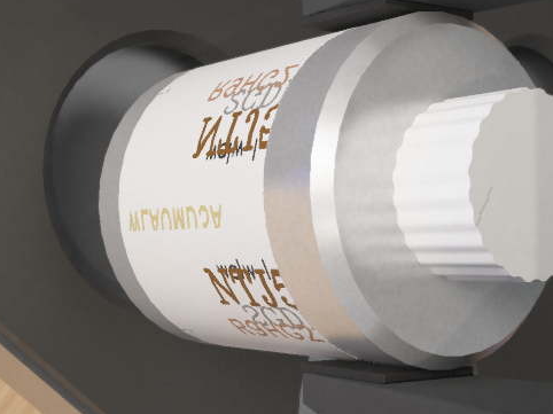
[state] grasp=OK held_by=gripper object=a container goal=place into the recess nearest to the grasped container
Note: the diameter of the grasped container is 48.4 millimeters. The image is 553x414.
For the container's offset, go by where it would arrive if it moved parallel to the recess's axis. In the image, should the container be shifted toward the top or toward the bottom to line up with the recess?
Toward the top

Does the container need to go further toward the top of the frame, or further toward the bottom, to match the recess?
Further toward the top

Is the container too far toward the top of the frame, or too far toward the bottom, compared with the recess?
Too far toward the bottom
